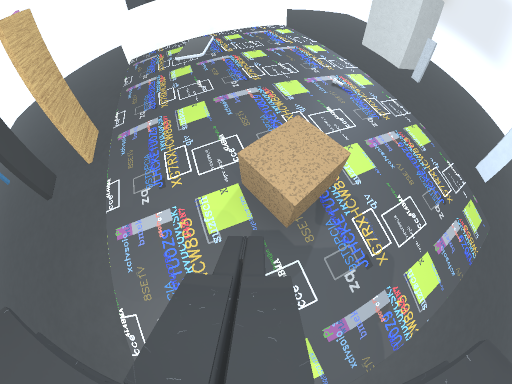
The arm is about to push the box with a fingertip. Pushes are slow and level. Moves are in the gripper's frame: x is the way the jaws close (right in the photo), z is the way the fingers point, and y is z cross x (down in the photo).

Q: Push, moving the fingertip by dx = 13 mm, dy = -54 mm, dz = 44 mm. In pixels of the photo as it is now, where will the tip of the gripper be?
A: (263, 164)

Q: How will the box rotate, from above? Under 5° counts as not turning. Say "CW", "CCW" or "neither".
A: CW

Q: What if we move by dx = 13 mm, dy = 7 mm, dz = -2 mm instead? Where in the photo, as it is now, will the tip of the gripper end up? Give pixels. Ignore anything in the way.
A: (265, 257)

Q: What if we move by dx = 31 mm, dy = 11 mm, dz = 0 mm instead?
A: (290, 261)

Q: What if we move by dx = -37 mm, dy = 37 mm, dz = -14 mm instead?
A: (195, 298)

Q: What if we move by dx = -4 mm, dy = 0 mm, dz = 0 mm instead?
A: (239, 247)

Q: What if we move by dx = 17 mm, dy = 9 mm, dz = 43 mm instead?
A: (268, 236)
